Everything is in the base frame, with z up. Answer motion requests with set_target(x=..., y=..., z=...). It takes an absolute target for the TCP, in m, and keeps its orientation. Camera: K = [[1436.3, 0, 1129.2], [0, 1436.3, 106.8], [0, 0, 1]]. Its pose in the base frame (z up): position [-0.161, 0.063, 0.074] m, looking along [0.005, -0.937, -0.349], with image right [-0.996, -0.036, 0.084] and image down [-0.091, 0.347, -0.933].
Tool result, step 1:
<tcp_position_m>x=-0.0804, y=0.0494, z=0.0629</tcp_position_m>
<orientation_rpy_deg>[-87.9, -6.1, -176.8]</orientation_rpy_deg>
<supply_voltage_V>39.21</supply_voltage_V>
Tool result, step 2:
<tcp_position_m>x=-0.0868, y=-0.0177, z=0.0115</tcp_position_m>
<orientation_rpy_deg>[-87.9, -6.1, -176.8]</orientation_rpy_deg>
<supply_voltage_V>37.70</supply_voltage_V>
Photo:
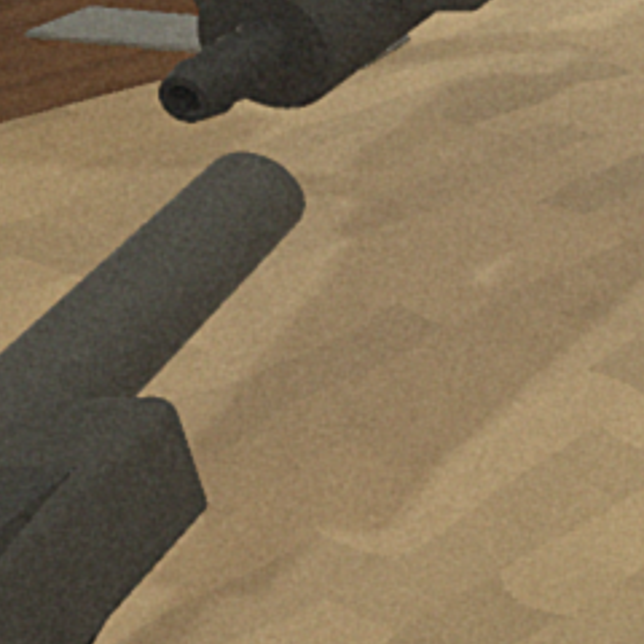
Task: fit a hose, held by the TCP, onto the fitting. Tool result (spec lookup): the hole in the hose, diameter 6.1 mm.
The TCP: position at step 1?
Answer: x=-0.0804, y=0.0494, z=0.0629

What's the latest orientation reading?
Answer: [-87.9, -6.1, -176.8]
